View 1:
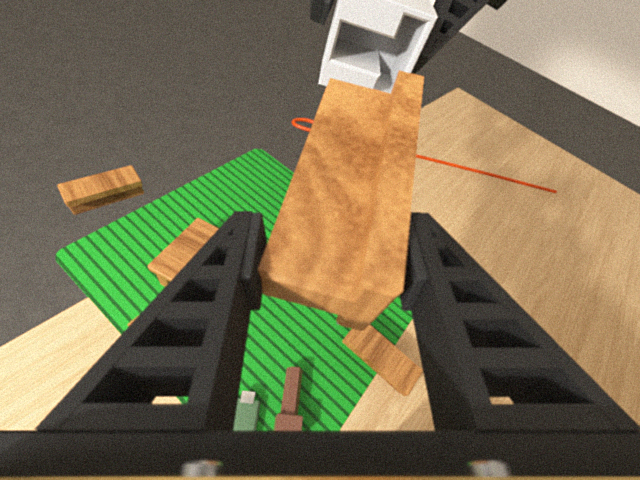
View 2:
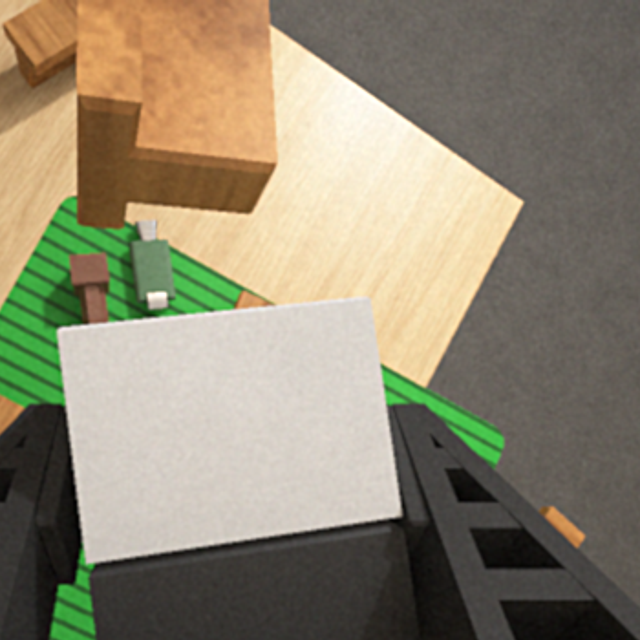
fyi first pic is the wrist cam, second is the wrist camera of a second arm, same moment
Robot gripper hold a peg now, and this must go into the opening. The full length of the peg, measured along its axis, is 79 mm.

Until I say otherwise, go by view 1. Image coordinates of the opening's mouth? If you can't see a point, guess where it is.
(372, 53)
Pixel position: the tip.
(367, 103)
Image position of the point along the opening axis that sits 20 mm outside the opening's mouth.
(374, 76)
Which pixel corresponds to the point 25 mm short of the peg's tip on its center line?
(356, 149)
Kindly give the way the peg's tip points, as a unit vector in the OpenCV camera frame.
[0.23, -0.83, 0.51]
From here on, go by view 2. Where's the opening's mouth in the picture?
(200, 344)
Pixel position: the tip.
(174, 186)
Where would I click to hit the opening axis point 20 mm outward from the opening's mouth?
(183, 212)
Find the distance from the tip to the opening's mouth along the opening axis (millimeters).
27
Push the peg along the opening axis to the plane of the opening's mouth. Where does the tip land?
(196, 353)
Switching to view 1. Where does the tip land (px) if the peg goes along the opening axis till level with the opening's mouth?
(366, 70)
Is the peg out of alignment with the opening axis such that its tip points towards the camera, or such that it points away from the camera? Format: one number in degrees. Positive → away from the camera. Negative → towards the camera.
-4
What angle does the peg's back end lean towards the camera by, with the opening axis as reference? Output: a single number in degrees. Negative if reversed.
-4
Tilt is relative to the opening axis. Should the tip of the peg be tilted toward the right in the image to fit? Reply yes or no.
no
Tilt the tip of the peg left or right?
Left
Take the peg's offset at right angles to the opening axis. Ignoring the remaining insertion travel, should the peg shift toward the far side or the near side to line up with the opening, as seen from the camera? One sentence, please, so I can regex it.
It should shift toward the near side.
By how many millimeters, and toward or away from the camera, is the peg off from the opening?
6 mm away from the camera.
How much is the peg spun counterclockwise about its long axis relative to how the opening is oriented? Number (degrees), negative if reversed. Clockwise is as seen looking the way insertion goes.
6
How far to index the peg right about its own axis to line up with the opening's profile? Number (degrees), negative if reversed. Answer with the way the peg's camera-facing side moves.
6
